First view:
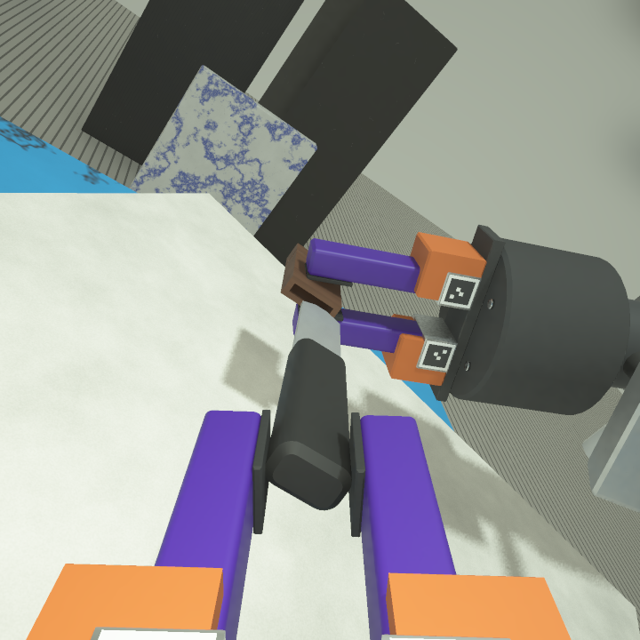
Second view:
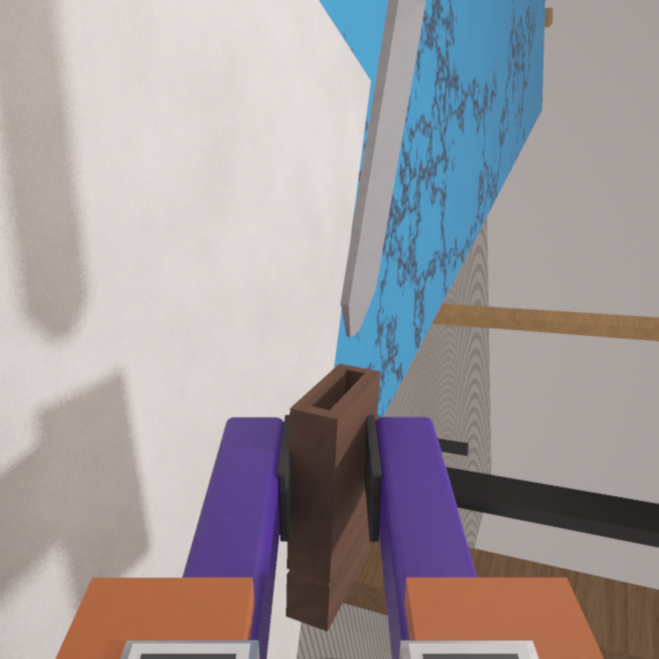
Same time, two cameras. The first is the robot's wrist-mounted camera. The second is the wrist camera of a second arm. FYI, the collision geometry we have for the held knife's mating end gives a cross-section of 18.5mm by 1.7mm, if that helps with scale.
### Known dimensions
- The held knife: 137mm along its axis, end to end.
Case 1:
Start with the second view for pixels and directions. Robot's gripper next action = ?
Swing the held knife's rear end 6.2° to the left and 2.7° toward the viewer, pivoting on its tip. Turn it 2.3° clockwise, as seen from its rear end. Move the held knife 2.4 mm to the left and 3.9 mm away from the viewer. Then guide it straight in.

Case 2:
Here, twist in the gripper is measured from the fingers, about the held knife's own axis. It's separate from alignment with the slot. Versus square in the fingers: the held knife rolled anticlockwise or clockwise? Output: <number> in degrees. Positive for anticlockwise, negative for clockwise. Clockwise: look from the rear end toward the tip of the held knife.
-30.9

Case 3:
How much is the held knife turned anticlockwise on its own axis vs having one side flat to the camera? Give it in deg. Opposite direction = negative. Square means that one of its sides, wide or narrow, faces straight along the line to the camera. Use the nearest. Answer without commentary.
-15.2

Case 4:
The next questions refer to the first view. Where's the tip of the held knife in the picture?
[320, 308]

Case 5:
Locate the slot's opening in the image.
[311, 300]

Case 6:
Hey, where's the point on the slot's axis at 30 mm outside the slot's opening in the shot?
[310, 326]

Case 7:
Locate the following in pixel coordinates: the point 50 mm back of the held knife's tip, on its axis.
[317, 346]

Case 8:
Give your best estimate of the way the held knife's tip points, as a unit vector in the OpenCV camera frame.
[0.02, -0.28, 0.96]

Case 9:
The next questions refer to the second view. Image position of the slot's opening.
[338, 388]

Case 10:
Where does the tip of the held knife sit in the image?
[352, 333]

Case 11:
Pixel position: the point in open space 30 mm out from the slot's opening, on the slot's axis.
[344, 252]

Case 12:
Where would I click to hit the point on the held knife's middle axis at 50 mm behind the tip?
[396, 72]

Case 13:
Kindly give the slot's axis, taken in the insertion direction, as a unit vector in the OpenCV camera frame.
[-0.04, 0.95, 0.32]

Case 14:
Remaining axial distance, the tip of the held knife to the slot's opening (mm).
14.0 mm

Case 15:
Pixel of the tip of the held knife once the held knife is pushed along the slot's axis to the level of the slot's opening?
[349, 396]

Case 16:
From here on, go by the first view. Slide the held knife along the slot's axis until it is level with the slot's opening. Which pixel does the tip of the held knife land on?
[320, 297]

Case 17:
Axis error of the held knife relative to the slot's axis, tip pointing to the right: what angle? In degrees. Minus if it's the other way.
1.2
